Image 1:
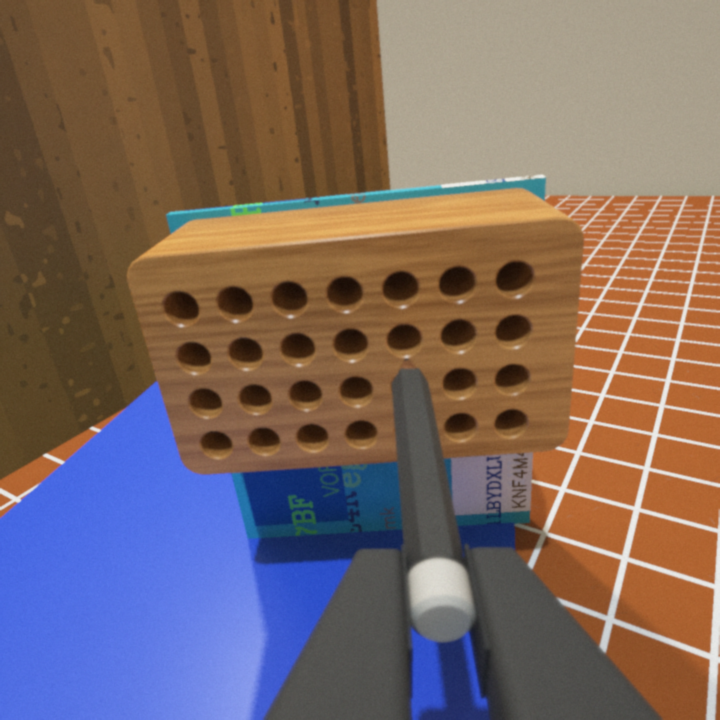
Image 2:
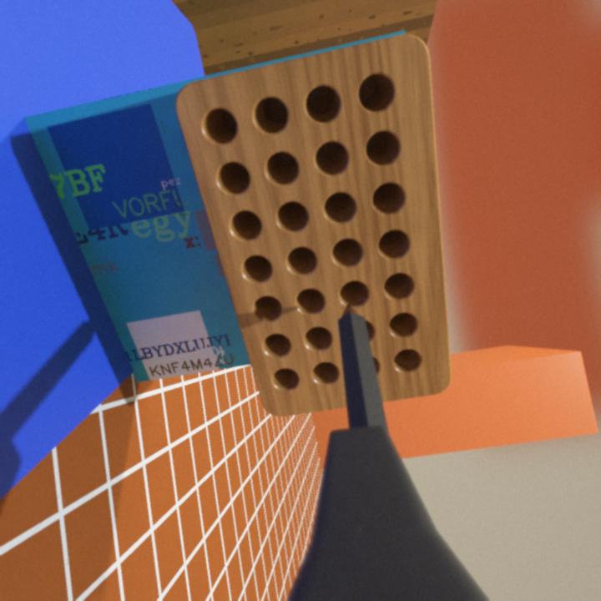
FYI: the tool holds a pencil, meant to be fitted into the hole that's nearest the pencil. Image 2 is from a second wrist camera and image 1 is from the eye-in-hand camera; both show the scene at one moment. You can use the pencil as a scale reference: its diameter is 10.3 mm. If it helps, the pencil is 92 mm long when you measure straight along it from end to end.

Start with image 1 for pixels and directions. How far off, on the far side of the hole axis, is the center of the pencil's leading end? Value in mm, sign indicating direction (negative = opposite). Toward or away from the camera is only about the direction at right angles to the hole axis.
2.7

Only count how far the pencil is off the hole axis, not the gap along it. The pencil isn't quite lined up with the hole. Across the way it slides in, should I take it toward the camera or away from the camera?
toward

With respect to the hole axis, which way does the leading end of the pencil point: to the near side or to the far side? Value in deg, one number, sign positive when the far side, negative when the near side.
-0.3

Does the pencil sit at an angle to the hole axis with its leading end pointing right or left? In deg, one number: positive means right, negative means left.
-0.3

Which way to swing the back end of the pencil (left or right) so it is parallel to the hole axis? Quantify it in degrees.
0.3° left
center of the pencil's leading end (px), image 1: (406, 359)
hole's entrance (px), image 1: (404, 340)
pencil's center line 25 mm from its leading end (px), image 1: (412, 401)
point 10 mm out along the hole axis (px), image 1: (406, 354)
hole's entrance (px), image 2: (354, 294)
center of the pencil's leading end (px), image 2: (348, 305)
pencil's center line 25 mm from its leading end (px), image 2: (354, 341)
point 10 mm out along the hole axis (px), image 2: (356, 306)
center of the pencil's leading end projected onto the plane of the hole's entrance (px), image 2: (347, 295)
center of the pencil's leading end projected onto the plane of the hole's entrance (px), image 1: (405, 348)
